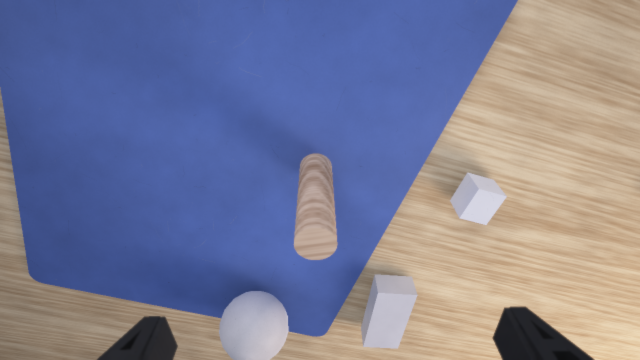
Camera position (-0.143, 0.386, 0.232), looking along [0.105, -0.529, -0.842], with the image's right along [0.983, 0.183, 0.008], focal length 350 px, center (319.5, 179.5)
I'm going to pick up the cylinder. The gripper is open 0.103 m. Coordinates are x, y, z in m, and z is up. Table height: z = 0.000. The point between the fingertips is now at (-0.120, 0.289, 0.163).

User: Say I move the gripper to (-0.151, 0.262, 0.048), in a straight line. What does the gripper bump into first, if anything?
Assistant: Nothing
